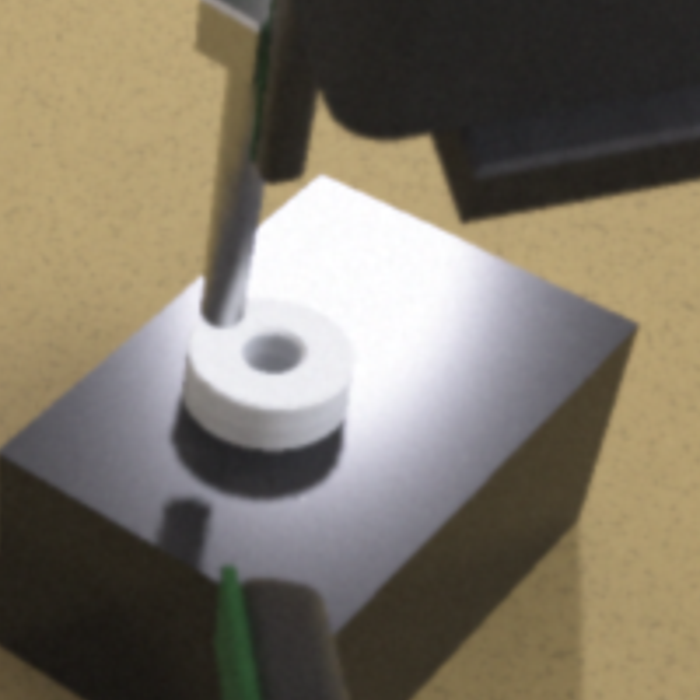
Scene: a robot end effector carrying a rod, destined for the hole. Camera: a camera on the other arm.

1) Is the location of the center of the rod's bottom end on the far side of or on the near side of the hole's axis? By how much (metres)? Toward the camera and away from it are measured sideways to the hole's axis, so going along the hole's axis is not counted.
0.0022 m to the near side

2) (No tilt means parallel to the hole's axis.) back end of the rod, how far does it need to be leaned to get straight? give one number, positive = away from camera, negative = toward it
+16°

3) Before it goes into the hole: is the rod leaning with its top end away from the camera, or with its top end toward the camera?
toward

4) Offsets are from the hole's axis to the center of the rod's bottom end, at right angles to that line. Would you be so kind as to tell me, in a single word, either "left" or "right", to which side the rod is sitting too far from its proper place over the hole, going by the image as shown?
left

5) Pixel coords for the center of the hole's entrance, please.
(271, 350)

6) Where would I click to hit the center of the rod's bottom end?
(222, 309)

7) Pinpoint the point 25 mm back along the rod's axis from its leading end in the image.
(238, 190)

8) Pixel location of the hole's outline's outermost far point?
(274, 329)

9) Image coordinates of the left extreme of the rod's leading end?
(199, 307)

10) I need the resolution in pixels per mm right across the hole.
8.1

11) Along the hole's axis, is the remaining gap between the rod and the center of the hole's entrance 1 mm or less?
no

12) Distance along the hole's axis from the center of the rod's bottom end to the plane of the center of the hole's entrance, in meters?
0.0077 m

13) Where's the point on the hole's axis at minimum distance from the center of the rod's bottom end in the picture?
(278, 303)

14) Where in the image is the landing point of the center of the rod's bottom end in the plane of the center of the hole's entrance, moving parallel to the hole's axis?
(217, 356)
